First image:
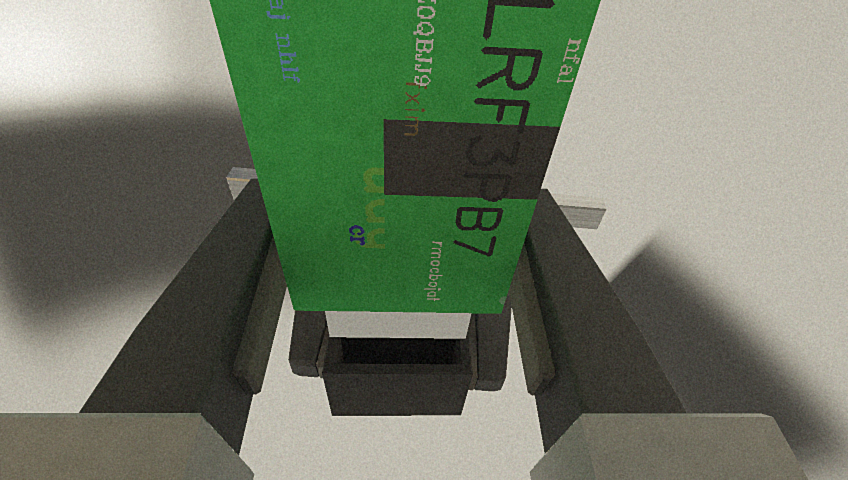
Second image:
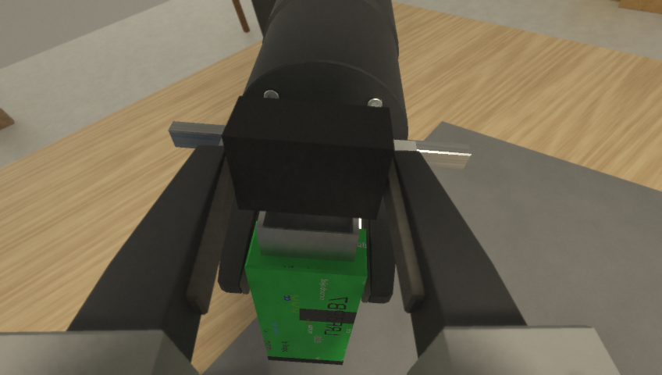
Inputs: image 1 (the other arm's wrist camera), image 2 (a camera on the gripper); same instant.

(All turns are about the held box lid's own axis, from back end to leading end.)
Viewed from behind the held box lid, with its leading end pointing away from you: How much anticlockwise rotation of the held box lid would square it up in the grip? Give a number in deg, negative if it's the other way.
+5
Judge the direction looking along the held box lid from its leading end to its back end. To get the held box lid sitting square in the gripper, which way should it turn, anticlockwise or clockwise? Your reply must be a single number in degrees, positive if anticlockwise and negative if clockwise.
-5
